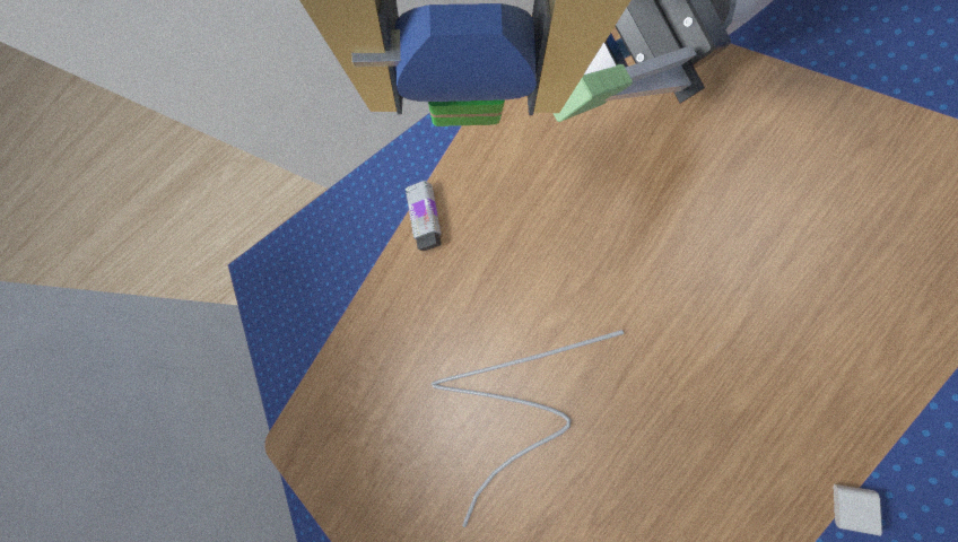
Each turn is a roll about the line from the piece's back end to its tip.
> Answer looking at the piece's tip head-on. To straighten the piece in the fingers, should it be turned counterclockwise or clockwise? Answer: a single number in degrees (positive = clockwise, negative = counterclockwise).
-2
